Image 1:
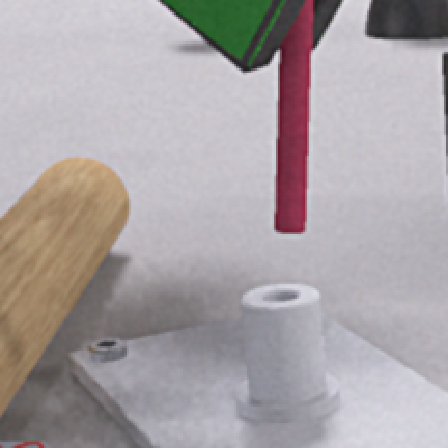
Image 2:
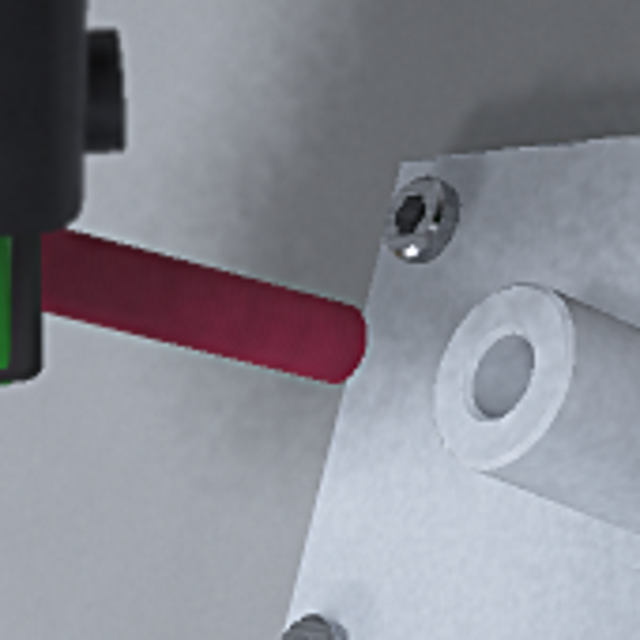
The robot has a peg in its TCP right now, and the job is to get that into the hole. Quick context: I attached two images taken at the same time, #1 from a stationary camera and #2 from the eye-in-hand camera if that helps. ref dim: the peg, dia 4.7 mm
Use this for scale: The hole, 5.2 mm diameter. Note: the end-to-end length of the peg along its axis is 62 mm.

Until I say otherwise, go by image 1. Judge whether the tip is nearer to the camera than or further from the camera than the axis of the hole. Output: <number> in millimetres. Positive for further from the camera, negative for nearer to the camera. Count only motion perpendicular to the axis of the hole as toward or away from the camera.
-1
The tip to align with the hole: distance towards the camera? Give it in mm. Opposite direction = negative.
-1
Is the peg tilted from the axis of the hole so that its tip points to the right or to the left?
left
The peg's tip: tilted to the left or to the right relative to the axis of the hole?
left
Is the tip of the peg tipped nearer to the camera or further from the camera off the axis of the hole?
nearer
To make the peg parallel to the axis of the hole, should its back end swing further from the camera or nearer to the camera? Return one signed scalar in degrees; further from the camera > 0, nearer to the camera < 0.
-3.4
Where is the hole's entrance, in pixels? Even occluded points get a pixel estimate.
(280, 295)
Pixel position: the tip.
(289, 231)
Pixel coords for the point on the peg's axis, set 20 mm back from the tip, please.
(293, 95)
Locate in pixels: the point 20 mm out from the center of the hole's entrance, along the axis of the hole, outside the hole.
(270, 164)
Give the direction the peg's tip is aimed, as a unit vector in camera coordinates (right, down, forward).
[-0.03, 0.99, 0.16]
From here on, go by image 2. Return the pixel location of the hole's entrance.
(497, 373)
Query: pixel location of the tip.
(343, 344)
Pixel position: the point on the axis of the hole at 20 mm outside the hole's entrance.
(236, 263)
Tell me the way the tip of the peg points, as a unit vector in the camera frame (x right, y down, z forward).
[0.83, 0.20, 0.51]
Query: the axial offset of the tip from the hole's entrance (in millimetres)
10 mm
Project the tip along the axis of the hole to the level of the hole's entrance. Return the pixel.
(469, 396)
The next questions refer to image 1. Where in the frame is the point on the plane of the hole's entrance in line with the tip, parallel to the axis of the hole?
(294, 297)
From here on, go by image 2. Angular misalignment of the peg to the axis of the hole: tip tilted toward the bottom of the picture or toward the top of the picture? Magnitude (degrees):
up, 6.2°
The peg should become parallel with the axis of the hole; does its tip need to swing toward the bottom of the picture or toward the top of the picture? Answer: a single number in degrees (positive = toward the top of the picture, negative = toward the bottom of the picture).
-6.2
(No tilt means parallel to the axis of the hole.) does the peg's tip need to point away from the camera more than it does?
no
